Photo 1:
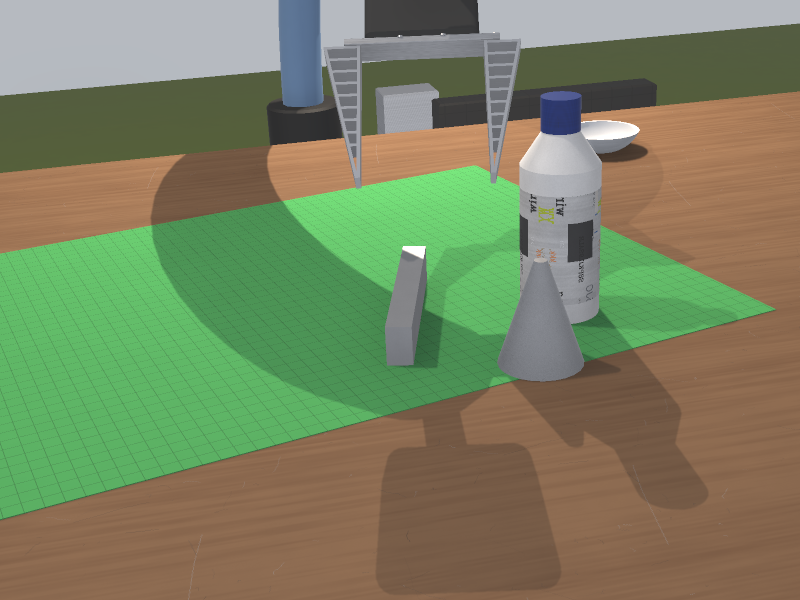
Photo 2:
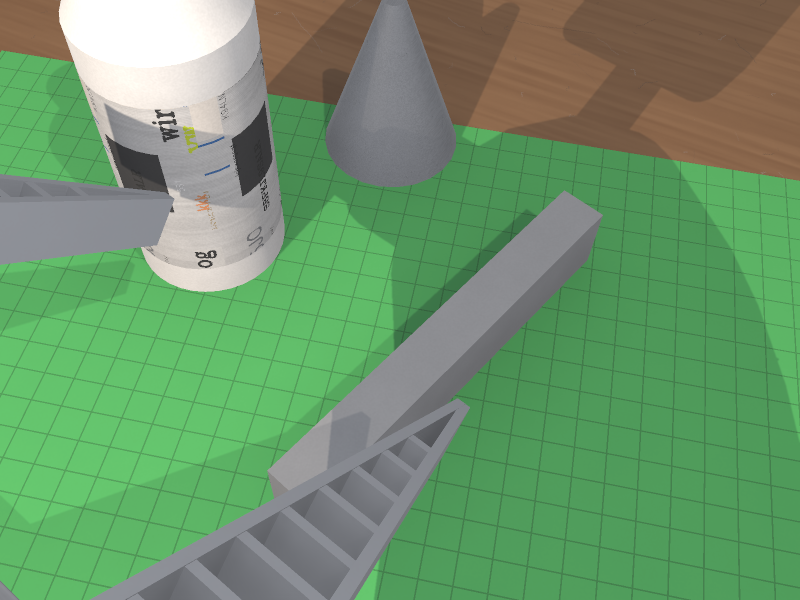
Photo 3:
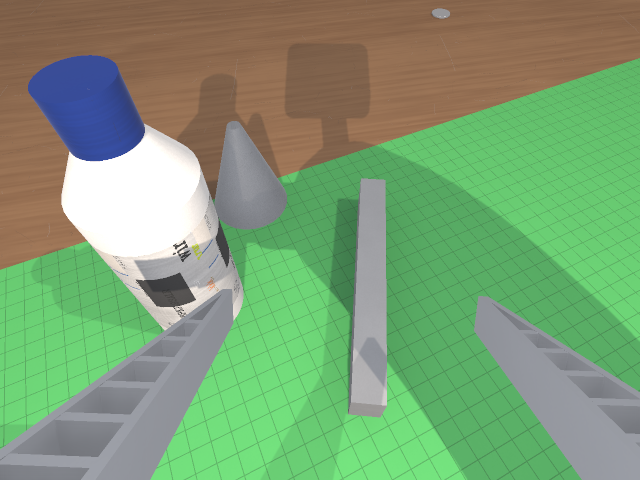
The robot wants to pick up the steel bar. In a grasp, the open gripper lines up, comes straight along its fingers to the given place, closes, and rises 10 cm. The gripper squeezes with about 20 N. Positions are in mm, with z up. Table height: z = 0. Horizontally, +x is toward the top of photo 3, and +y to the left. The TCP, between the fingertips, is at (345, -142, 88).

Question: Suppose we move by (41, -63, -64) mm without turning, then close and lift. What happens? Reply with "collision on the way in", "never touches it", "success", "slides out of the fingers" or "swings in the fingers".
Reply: collision on the way in
